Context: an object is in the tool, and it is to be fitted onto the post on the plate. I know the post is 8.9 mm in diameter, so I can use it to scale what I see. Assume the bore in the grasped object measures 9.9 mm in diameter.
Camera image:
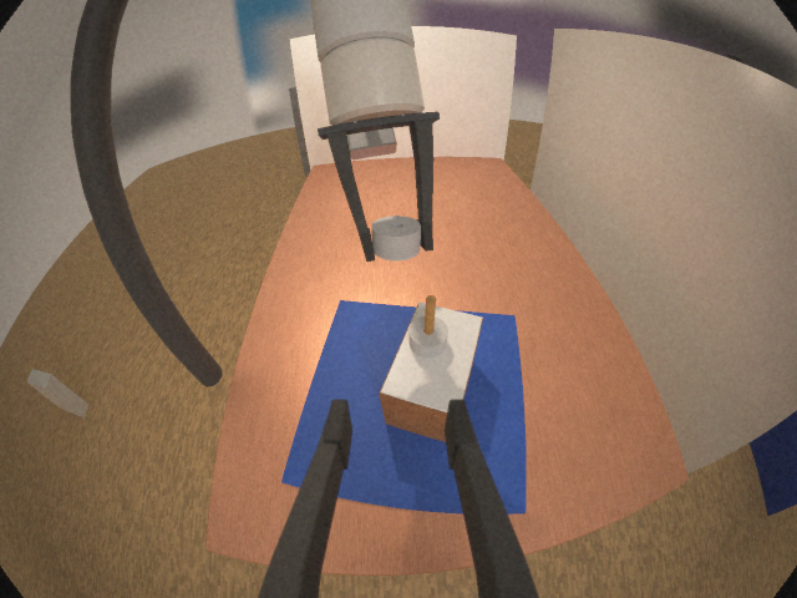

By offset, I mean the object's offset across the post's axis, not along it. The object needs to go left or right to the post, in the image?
Right

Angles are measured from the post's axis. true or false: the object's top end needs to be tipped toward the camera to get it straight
true

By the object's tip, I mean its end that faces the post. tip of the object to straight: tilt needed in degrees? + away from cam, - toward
+8°

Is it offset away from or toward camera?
Away
